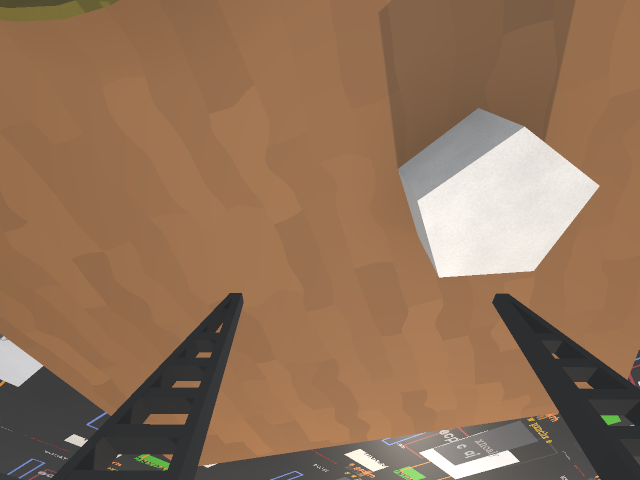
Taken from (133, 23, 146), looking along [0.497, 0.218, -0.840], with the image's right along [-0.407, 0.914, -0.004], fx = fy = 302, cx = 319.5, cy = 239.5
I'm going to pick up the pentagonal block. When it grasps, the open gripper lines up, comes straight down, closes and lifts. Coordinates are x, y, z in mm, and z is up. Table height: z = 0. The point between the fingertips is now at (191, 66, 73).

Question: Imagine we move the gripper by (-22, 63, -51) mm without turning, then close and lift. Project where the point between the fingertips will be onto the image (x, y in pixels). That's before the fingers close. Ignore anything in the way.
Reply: (491, 232)

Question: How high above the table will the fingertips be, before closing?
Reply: 22 mm

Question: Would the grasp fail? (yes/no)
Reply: no

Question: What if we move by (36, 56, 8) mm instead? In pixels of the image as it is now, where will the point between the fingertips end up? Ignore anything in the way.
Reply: (447, 411)

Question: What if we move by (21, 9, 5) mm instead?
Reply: (362, 353)

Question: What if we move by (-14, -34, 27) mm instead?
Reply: (275, 294)

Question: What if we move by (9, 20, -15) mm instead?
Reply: (396, 302)
